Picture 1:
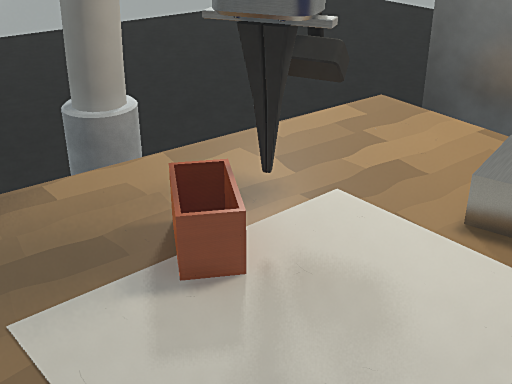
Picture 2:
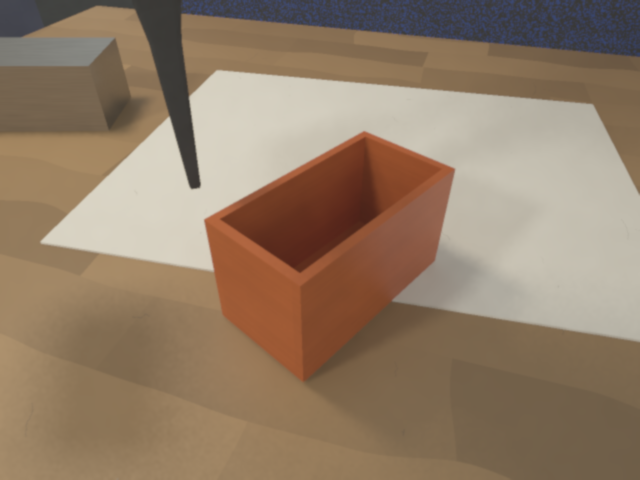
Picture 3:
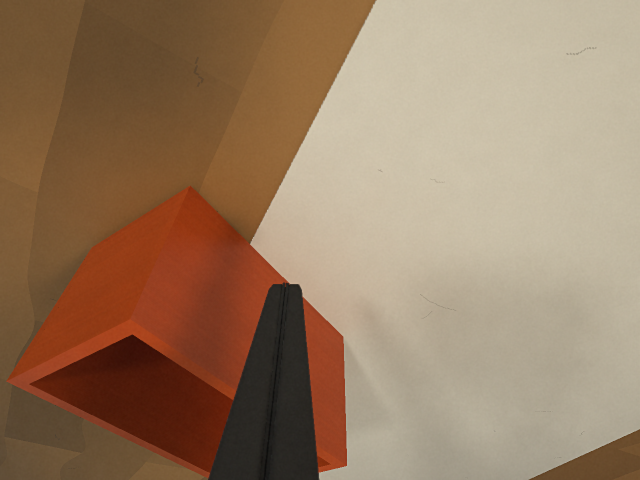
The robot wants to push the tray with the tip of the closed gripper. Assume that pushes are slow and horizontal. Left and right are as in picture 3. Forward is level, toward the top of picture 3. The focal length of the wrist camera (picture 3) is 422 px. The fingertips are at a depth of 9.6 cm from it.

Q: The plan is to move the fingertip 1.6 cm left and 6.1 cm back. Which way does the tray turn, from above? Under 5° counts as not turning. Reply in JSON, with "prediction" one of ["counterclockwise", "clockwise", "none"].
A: {"prediction": "clockwise"}

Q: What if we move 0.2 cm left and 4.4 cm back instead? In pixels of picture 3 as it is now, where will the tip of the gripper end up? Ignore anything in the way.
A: (286, 390)

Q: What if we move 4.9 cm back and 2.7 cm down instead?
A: (299, 327)

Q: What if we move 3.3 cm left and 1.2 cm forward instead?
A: (128, 248)

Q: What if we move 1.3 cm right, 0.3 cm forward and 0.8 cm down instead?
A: (342, 256)
